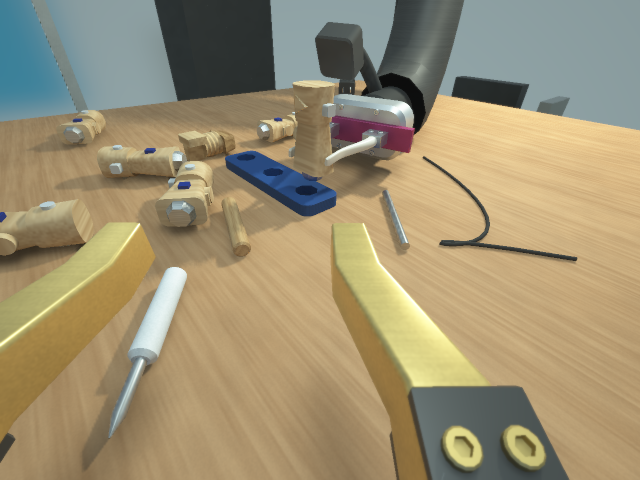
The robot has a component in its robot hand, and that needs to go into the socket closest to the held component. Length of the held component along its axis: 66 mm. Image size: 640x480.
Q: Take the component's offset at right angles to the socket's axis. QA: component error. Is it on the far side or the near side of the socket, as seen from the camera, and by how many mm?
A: Far side, 5 mm
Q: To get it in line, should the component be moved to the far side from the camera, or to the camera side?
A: To the camera side, 5 mm.
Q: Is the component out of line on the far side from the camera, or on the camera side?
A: On the far side from the camera, 5 mm.
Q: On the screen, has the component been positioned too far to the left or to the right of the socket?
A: It has been positioned too far to the right.
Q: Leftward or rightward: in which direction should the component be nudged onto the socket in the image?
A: Leftward
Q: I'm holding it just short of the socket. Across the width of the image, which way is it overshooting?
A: To the right.
